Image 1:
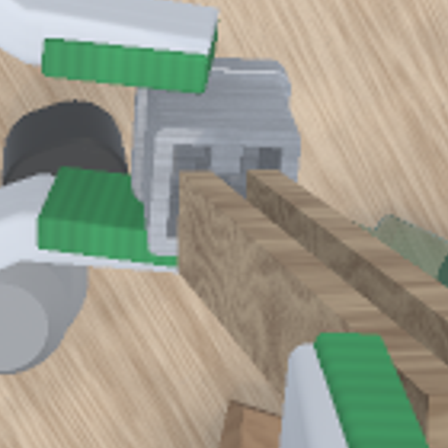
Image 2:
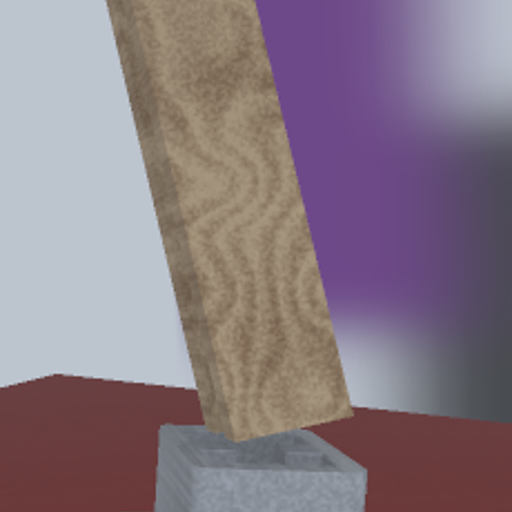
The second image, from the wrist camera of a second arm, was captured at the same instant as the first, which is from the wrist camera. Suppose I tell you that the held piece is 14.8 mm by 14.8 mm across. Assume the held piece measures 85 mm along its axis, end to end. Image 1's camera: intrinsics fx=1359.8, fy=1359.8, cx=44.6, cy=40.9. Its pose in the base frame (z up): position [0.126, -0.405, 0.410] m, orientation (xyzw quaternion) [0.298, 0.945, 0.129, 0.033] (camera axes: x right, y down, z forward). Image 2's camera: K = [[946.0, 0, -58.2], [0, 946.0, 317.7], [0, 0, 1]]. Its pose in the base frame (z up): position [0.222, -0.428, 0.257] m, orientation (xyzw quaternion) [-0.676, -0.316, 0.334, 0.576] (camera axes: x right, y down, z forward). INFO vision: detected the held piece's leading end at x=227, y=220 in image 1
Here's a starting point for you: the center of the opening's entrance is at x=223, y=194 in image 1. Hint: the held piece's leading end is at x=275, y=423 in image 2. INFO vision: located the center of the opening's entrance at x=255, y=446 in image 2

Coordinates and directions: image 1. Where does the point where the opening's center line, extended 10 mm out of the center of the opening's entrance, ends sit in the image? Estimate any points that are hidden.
x=231, y=228
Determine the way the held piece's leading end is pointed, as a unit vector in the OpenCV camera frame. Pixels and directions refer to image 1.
[-0.15, -0.13, 0.98]
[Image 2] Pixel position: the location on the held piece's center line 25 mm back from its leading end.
x=231, y=238
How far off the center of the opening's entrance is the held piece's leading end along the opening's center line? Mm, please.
3.1 mm
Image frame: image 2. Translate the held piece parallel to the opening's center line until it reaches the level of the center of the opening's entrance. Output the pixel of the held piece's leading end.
x=273, y=446
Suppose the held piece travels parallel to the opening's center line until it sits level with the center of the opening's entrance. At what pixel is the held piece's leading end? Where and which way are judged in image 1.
x=225, y=209
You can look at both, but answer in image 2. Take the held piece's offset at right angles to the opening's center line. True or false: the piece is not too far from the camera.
False
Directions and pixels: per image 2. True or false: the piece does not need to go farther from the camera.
True
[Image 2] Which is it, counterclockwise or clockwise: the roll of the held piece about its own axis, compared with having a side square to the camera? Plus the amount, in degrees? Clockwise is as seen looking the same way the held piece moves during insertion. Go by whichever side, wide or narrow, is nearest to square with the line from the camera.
15.7° counterclockwise
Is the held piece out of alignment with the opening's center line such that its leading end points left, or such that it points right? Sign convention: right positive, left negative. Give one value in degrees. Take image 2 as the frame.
+16.7
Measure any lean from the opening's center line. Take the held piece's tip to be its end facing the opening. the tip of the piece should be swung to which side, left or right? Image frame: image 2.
left
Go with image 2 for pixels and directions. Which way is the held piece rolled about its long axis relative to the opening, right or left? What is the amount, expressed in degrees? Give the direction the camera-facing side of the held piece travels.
0.3° left
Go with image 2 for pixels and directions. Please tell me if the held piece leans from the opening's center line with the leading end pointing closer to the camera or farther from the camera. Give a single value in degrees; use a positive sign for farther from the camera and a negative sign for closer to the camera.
-3.6
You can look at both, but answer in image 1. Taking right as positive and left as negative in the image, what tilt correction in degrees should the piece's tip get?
12.3°
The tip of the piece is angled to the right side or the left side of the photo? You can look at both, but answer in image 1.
It is angled to the left side.
